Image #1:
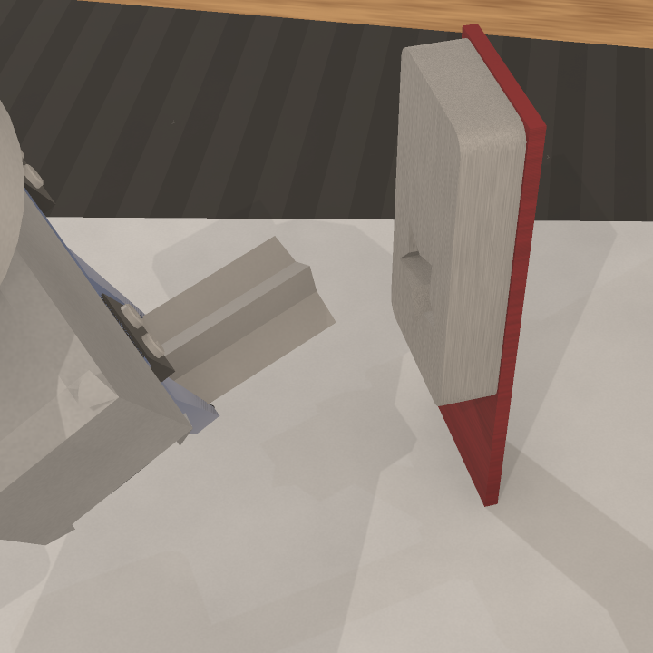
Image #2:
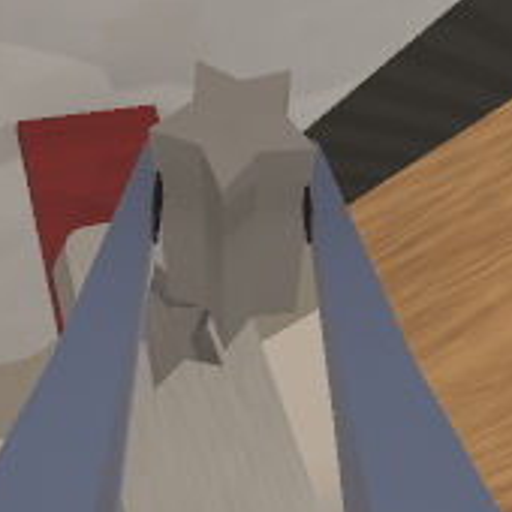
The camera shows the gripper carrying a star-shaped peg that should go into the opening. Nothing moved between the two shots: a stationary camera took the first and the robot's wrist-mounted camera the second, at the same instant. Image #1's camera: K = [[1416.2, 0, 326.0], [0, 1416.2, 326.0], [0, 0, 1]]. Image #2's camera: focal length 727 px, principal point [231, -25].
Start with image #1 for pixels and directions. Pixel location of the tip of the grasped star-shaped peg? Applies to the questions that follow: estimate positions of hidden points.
[303, 284]
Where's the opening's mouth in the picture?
[418, 280]
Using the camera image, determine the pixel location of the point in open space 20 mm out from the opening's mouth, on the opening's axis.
[351, 292]
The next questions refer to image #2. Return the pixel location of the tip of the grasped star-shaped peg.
[234, 283]
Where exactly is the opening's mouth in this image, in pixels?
[173, 323]
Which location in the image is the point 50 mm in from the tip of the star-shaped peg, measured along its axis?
[234, 162]
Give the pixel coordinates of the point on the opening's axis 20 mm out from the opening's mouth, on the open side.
[198, 295]
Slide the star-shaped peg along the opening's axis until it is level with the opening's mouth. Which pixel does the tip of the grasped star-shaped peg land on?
[190, 330]
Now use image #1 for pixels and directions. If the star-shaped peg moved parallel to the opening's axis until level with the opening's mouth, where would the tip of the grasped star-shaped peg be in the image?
[414, 263]
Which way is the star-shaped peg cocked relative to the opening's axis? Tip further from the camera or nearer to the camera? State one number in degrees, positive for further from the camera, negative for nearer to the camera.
6
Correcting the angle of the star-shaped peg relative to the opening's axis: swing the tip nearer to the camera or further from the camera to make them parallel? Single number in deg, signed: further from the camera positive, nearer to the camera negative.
-6
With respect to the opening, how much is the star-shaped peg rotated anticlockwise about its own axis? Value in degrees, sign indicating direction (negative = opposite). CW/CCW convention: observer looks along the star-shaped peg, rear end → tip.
6
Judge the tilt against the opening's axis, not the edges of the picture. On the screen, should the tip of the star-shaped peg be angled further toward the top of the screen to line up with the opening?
No
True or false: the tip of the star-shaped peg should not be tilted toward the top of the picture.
True
